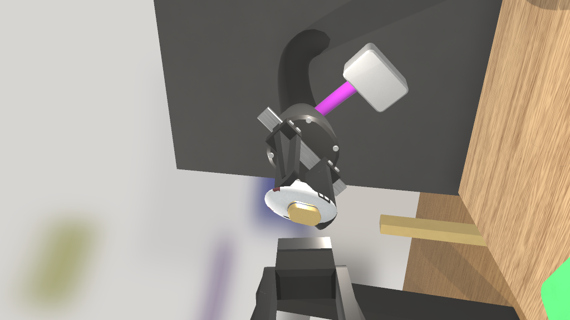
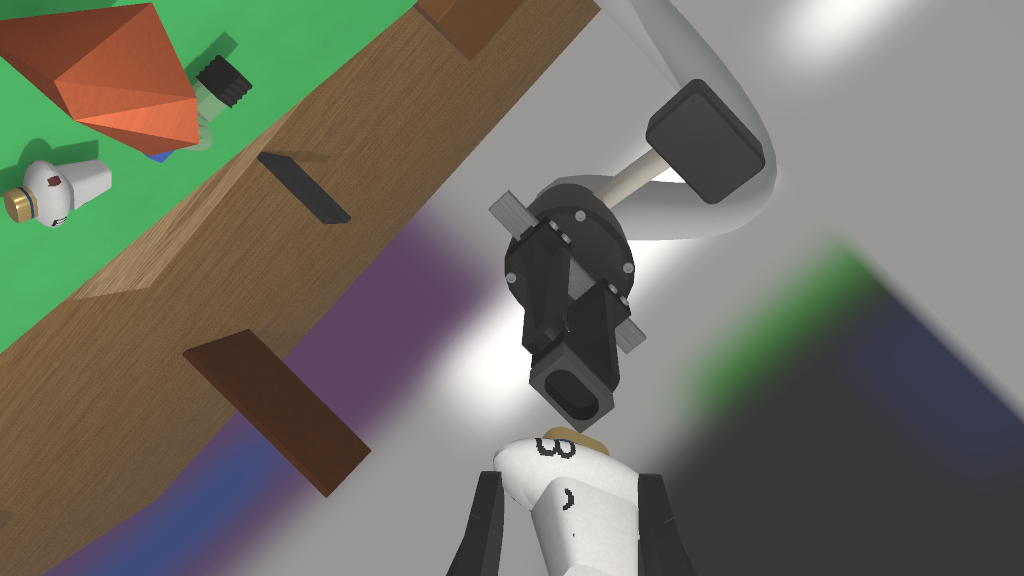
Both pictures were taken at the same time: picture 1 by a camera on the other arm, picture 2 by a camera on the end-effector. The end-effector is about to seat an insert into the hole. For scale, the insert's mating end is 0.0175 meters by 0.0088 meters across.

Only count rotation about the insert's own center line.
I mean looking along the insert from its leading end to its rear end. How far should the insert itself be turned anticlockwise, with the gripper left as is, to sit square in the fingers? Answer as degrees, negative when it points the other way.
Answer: -29
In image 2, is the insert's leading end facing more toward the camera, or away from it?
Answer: Away
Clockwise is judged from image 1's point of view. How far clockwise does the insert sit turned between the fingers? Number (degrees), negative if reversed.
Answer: -29
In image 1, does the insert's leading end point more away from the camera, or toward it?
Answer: Toward
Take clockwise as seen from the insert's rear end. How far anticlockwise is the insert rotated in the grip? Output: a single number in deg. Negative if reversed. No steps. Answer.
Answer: -29
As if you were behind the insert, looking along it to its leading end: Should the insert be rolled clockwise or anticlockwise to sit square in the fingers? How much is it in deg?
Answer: Anticlockwise, 29 deg
